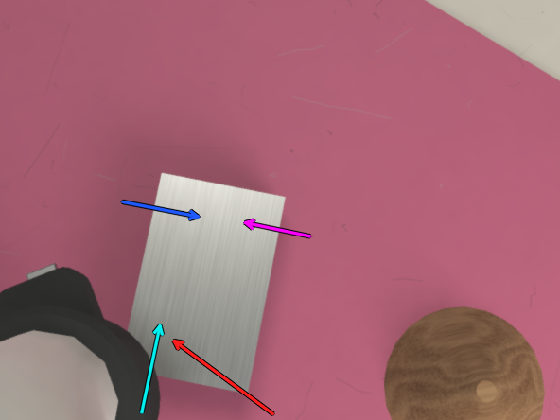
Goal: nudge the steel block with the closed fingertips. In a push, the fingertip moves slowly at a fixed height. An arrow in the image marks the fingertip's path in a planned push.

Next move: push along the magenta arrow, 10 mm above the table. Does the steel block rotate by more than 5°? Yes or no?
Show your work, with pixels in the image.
The push goes from (309, 236) to (245, 222).
In the image, it goes mostly left.
The center of mass is at (205, 283).
The push's line passes above the center of mass.
Pushing left, above the center of mass, turns it counterclockwise.
Answer: Yes
